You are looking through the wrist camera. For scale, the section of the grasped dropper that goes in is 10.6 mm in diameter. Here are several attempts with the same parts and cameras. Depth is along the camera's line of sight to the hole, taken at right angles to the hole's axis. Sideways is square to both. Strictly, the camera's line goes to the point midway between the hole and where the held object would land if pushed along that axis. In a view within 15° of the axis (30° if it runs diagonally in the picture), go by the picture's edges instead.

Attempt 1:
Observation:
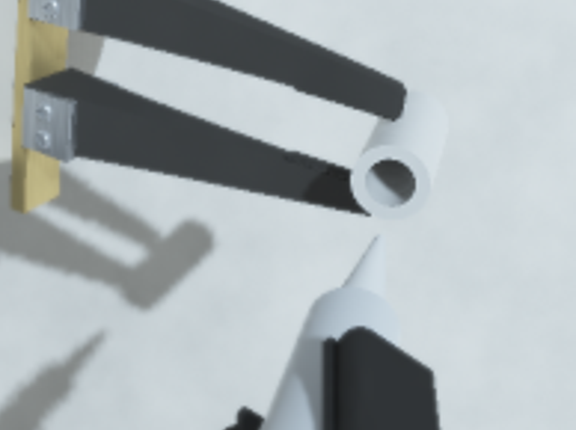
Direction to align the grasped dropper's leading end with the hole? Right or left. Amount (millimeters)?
left, 2.2 mm

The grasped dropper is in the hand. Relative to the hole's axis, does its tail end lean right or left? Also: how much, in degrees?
right, 2 degrees

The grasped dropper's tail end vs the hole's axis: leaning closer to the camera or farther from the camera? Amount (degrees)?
closer, 3 degrees

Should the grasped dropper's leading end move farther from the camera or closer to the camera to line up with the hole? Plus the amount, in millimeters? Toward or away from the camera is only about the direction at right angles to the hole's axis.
closer, 0.9 mm

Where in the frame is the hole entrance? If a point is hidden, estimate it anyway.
(390, 183)

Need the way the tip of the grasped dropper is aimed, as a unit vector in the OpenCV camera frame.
[0.15, -0.35, 0.93]

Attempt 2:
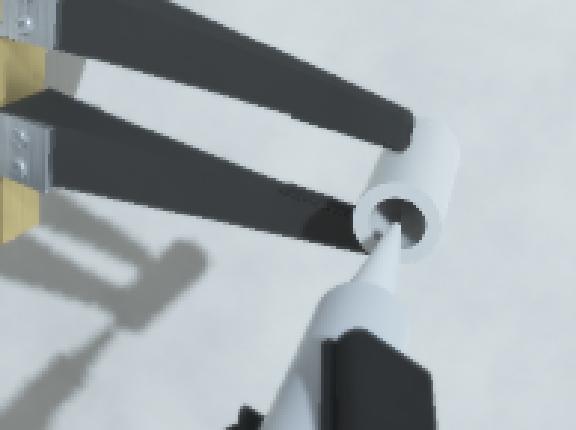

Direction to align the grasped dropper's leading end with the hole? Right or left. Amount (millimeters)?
0.0 mm

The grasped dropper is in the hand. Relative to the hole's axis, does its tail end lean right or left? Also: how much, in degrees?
0 degrees

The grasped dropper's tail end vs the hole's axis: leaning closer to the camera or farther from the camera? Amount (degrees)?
0 degrees

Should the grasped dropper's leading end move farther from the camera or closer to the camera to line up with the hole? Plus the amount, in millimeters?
0.0 mm

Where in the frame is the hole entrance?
(397, 224)

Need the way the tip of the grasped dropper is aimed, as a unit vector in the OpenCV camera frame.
[0.19, -0.38, 0.91]

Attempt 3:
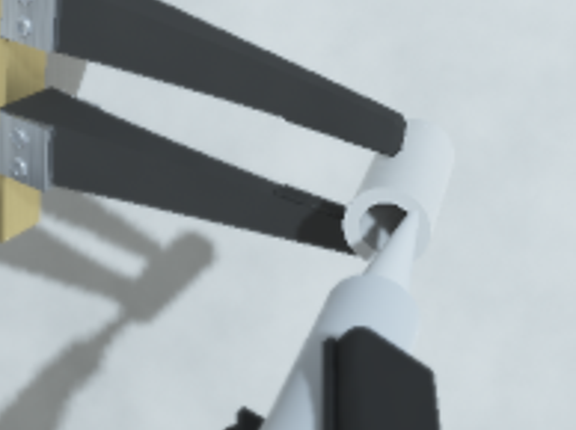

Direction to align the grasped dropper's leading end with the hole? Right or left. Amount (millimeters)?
left, 3.9 mm

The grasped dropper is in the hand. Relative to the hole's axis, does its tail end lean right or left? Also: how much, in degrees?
left, 1 degree

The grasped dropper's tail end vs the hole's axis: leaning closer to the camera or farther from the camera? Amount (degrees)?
farther, 2 degrees

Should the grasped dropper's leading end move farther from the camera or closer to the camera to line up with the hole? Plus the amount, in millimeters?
farther, 6.1 mm

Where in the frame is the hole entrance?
(386, 228)

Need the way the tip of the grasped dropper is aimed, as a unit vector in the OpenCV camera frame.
[0.24, -0.41, 0.88]

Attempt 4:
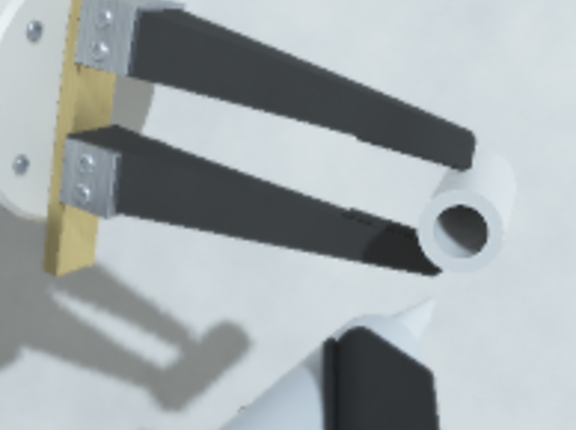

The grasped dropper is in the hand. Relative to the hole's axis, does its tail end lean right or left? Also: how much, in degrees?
left, 7 degrees

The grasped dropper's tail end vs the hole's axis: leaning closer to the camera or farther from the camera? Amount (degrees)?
closer, 3 degrees

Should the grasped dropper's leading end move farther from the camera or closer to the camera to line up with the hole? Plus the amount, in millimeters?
closer, 12.8 mm

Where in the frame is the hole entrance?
(460, 232)

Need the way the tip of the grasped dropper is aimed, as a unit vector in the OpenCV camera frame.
[0.32, -0.14, 0.94]

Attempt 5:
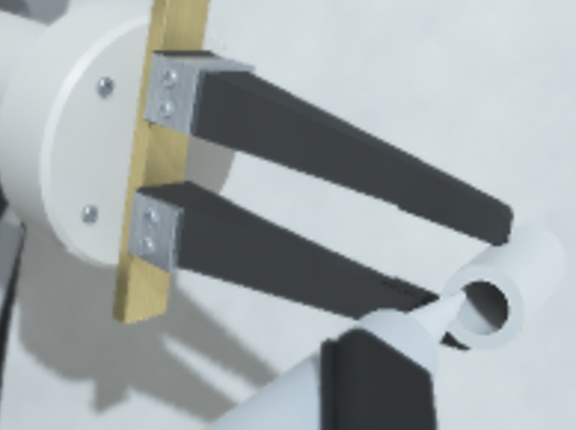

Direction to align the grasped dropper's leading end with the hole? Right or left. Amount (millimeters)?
right, 3.1 mm

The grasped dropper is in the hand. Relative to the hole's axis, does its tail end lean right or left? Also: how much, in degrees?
0 degrees

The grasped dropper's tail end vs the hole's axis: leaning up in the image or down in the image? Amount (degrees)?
0 degrees

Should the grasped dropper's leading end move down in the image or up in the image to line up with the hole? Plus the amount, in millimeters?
down, 3.0 mm

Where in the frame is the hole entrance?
(481, 308)

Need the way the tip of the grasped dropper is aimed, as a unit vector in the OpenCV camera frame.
[0.41, -0.16, 0.90]

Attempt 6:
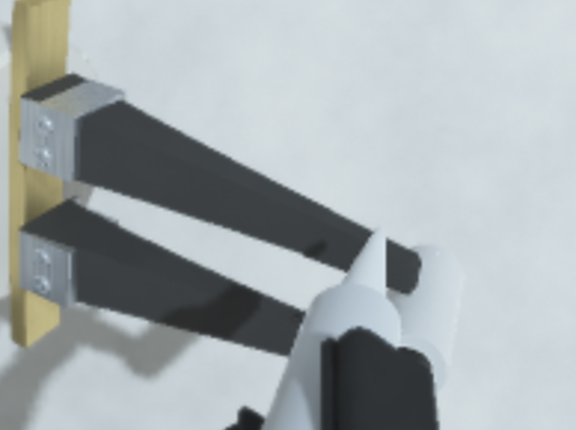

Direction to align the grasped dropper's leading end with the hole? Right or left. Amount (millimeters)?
right, 12.4 mm

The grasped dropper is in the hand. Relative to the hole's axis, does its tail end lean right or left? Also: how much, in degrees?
right, 2 degrees

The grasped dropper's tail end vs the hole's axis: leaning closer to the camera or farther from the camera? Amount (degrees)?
closer, 3 degrees

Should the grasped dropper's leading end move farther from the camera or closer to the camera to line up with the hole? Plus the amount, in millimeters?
farther, 29.4 mm

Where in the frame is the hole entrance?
(405, 369)

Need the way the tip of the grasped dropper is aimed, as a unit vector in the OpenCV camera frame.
[0.15, -0.37, 0.92]

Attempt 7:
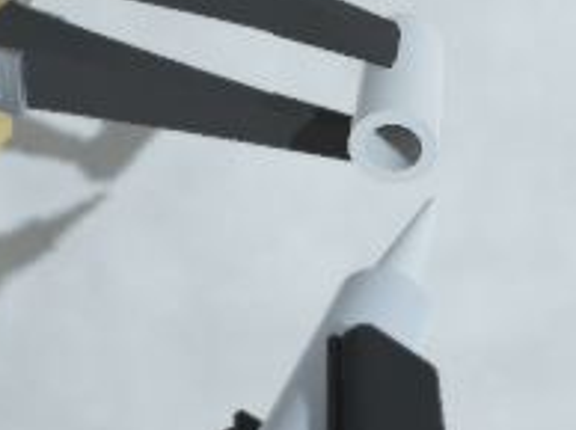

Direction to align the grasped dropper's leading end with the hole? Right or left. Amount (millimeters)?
left, 8.2 mm

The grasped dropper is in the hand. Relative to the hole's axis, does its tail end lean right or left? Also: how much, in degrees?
left, 11 degrees

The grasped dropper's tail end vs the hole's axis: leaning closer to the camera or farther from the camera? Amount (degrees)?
closer, 9 degrees

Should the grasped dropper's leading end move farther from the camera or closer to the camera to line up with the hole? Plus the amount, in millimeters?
closer, 5.0 mm

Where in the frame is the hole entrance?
(393, 148)

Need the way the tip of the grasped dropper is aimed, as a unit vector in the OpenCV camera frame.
[0.29, -0.44, 0.85]

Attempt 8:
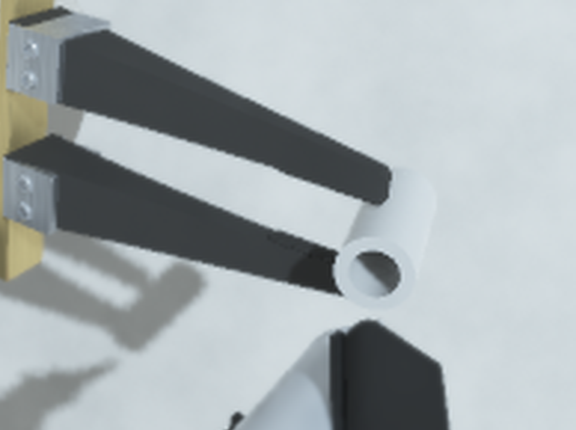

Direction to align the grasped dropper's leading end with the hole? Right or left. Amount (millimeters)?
left, 4.3 mm

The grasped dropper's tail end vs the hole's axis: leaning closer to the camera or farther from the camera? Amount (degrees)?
closer, 17 degrees

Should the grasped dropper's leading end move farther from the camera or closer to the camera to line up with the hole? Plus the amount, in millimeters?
closer, 2.2 mm

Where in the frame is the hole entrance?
(374, 274)

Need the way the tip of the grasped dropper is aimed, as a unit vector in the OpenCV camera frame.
[0.17, -0.08, 0.98]
